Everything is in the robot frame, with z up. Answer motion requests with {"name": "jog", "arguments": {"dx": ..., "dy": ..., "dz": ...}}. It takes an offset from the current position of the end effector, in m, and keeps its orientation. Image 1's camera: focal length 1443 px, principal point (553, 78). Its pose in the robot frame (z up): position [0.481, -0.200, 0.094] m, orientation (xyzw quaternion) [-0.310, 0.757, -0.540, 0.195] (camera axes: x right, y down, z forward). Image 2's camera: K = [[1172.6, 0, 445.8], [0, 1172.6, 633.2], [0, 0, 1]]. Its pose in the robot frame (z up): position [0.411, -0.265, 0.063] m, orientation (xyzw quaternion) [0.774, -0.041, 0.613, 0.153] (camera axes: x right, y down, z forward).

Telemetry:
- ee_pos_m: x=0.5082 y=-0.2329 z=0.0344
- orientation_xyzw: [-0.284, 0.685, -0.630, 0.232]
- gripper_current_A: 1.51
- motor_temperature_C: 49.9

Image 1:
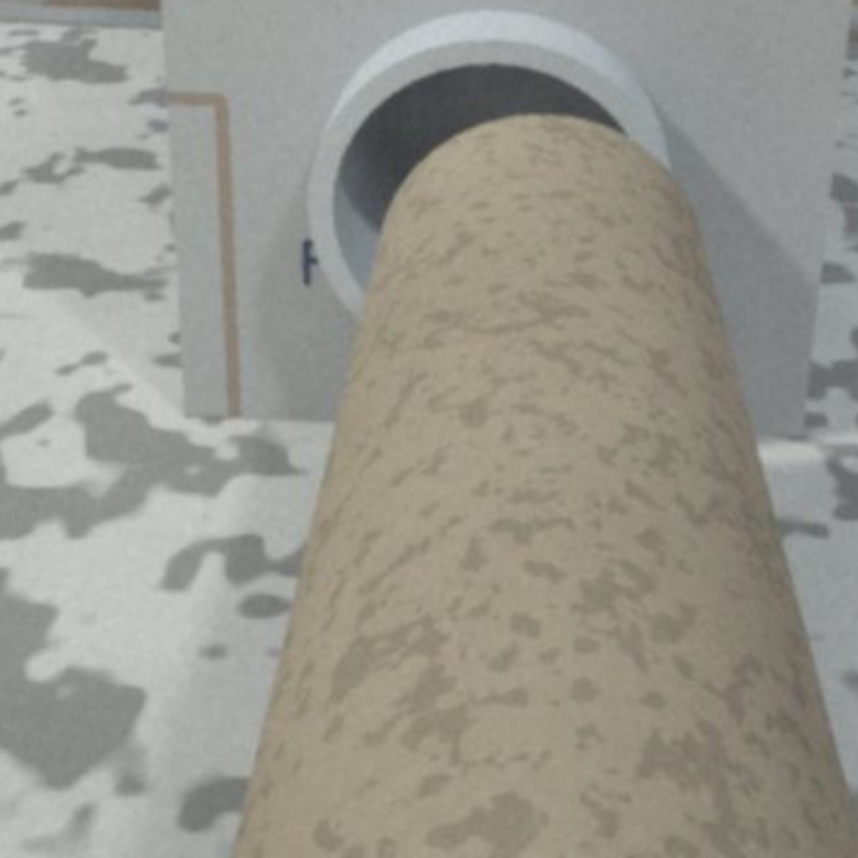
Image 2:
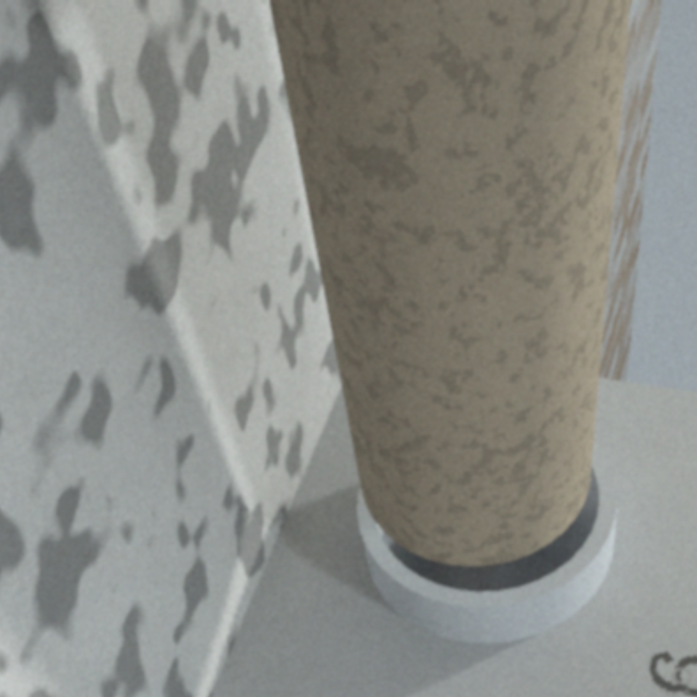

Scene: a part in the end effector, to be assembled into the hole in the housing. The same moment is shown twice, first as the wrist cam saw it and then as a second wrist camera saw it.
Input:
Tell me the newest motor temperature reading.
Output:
49.9 C
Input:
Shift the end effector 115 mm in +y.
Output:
{"name": "jog", "arguments": {"dx": 0.0000, "dy": 0.1150, "dz": 0.0000}}
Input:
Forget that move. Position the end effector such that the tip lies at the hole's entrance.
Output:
{"name": "jog", "arguments": {"dx": 0.0121, "dy": -0.0056, "dz": -0.0004}}
